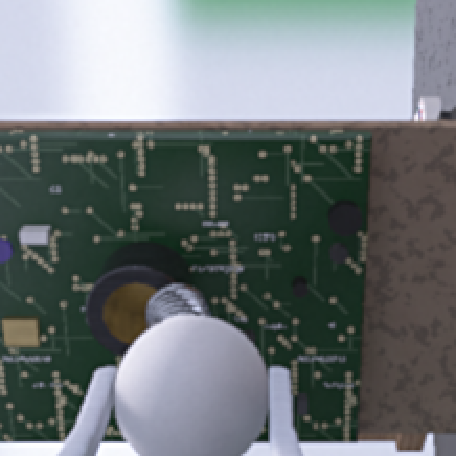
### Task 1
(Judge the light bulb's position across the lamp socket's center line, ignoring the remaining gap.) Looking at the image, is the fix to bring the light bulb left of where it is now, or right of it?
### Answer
The fix is to bring it left.

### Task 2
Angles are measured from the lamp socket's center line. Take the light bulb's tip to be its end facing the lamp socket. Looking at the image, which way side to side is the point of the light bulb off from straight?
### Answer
Left

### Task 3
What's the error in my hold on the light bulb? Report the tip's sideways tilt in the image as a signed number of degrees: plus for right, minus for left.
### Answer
-11.9°

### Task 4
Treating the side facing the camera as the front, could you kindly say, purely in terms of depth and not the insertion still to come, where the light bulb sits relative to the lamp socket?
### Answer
In front of it

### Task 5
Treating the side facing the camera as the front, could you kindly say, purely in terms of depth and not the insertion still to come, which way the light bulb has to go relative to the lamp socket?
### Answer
Toward the back
